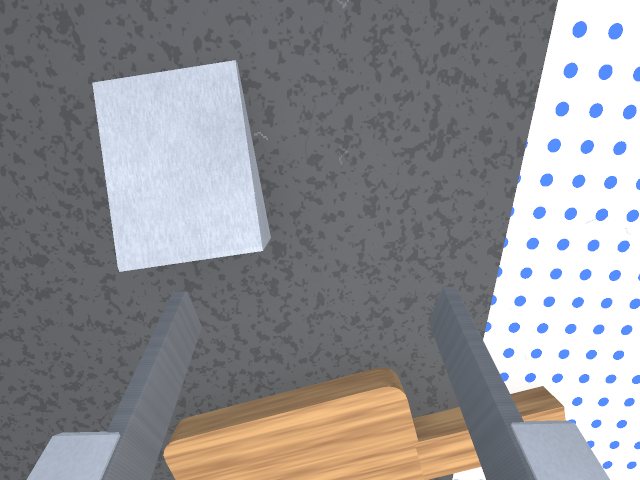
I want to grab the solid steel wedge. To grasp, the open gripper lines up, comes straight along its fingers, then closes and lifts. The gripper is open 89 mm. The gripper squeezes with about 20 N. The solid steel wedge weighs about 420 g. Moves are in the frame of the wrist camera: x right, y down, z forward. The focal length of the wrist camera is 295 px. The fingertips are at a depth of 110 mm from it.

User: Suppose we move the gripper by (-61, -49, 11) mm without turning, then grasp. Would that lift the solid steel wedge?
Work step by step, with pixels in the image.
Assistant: Open fingertips: (55, 181) and (275, 179)
Their height above the table: 10 mm
Way in: clear.
The fingers overlap it by 16 mm from their tips.
Width at the pads: 58 mm
Once gripped, the pads press on it about 5° from head-on.
Weight: about 420 g
Center of mass: (188, 189)
The pads can hold that.
Answer: Yes.
